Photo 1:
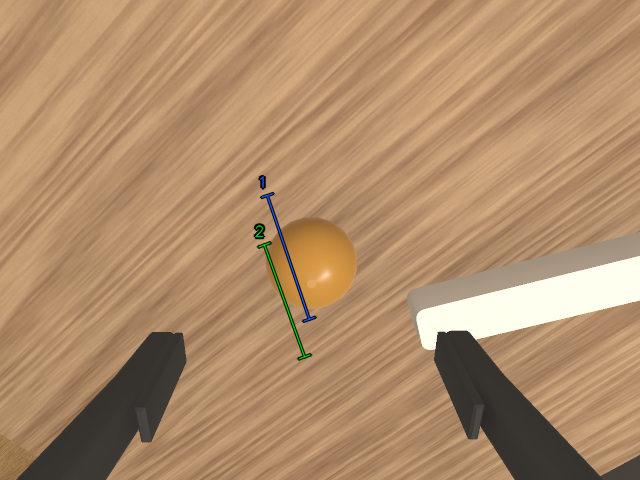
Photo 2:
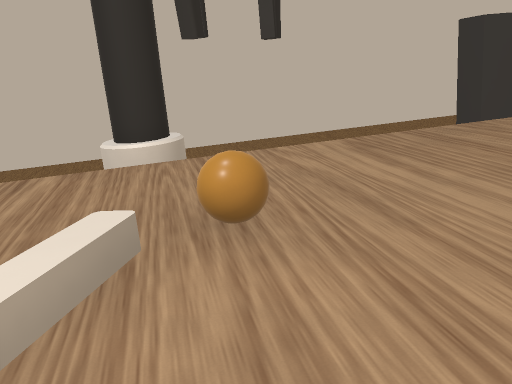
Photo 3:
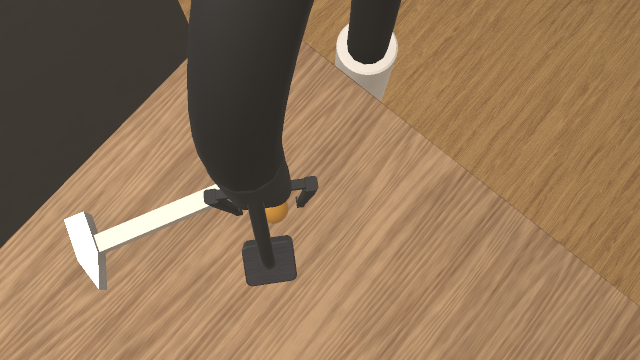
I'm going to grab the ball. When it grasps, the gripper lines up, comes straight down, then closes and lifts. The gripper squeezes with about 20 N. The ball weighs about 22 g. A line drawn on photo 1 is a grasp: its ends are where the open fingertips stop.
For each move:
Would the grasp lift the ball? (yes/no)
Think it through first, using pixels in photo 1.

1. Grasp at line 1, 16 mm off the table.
Open fingertips: (267, 195) and (309, 319)
Way in: clear.
The fingers overlap it by 24 mm from their tips.
Width at the pads: 39 mm
Once gripped, the pads press on it about 20° from head-on.
Weight: about 22 g
Center of mass: (311, 262), 10 mm horizontally from the middle of where it's gripped
The pads can hold that.
Answer: yes
